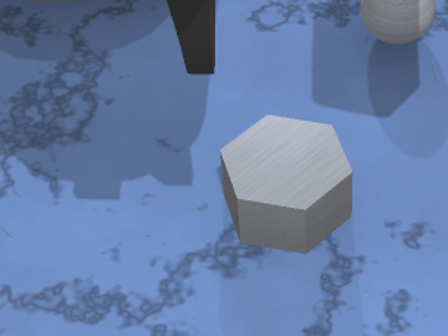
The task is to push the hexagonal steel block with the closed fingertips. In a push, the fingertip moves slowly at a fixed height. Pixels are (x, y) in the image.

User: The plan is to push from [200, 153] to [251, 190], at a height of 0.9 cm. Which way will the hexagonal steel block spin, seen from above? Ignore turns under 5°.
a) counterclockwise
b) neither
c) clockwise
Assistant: a
